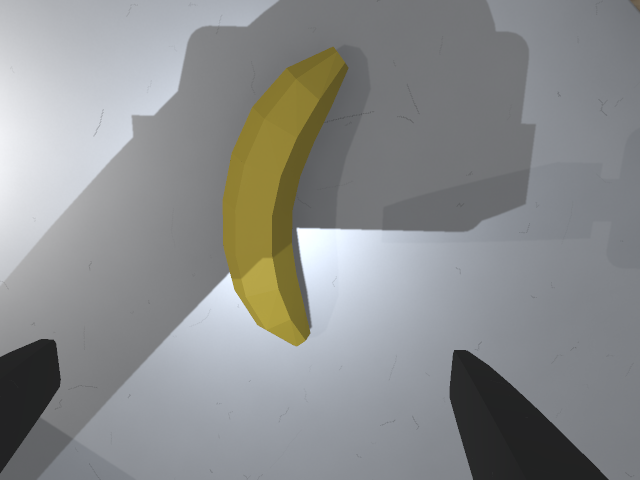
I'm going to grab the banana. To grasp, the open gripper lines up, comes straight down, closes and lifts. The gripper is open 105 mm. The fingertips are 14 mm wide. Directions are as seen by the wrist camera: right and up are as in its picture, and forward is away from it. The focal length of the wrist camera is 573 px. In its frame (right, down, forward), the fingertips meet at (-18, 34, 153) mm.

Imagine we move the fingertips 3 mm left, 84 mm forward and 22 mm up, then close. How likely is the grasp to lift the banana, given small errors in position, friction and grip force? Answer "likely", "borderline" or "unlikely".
likely

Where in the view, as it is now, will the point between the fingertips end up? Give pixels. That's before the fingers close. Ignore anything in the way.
(271, 268)

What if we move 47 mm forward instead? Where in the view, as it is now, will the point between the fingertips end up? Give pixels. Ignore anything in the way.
(269, 337)

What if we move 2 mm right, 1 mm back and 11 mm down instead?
(261, 407)

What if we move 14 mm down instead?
(254, 420)

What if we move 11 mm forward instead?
(258, 358)
